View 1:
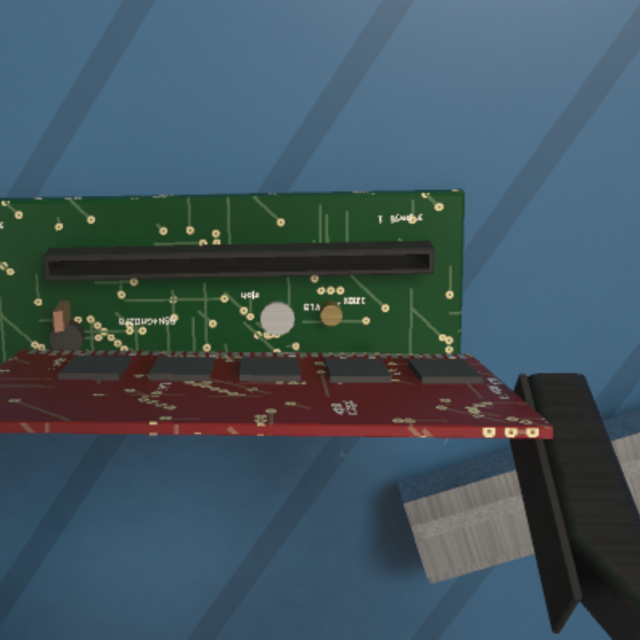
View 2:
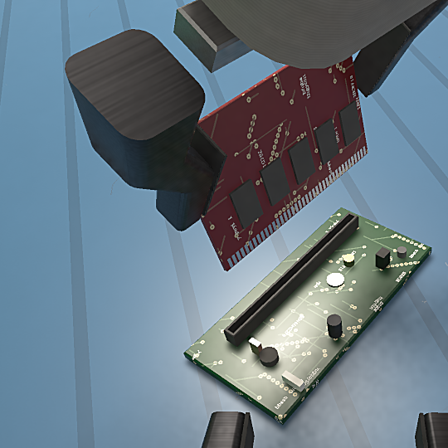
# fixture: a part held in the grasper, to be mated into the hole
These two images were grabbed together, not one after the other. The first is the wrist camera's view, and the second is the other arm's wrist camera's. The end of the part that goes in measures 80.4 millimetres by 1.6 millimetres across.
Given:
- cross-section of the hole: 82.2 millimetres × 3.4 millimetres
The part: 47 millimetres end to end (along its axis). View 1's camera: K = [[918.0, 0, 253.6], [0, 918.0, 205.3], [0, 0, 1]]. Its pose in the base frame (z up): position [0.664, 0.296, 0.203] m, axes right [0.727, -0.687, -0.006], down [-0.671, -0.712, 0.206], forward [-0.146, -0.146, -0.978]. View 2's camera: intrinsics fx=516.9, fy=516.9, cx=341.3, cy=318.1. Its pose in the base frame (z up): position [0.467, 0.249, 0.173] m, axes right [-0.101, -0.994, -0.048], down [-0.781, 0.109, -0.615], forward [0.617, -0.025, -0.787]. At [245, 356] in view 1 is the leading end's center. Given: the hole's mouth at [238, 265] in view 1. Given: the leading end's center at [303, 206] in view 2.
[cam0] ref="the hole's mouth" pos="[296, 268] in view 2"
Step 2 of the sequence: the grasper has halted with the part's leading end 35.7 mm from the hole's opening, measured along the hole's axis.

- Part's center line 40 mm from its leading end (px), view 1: [239, 414]
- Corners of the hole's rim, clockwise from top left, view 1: [49, 261], [428, 254], [428, 269], [50, 276]
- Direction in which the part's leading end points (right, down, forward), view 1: [0.01, -0.04, 1.00]
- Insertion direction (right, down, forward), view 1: [0.01, -0.21, 0.98]
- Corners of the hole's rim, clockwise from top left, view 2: [227, 329], [348, 214], [354, 216], [233, 333]
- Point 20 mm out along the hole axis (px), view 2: [290, 233]
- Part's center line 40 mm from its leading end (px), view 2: [272, 101]
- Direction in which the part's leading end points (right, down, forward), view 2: [0.19, 0.68, 0.71]
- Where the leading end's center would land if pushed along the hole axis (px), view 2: [311, 272]
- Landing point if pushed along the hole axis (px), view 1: [248, 295]

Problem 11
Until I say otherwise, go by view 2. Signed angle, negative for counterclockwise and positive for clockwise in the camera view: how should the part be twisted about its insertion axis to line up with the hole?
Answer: -2°

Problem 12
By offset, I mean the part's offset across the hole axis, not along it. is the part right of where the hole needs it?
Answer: yes

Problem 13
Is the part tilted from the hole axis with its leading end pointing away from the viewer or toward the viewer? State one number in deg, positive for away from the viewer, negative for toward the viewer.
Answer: -7

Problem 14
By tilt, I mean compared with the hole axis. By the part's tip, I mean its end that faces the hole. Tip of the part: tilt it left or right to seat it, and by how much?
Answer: Left by 7°

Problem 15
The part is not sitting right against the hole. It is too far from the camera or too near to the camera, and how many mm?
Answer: Too near to the camera, by 4 mm.

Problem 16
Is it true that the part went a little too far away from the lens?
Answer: No

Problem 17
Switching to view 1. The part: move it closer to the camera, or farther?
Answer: Closer

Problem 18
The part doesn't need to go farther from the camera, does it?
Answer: No, it doesn't.
